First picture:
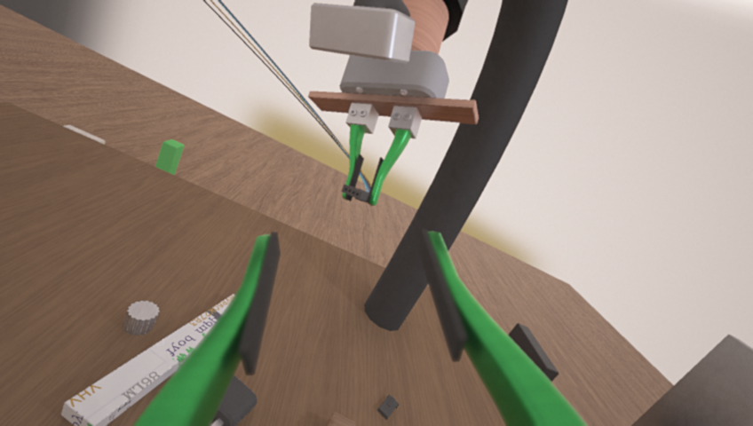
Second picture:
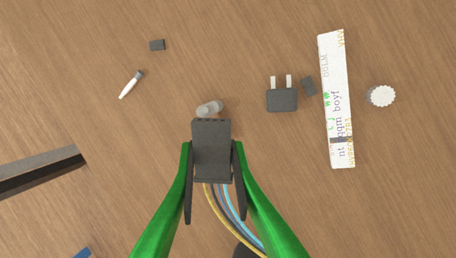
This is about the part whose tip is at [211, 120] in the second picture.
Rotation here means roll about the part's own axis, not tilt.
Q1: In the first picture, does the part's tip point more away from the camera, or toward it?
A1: toward
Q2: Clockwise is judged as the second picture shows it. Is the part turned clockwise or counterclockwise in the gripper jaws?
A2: clockwise
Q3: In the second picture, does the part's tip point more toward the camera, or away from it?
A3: toward
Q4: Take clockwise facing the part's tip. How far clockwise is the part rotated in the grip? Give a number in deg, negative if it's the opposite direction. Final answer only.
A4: 11
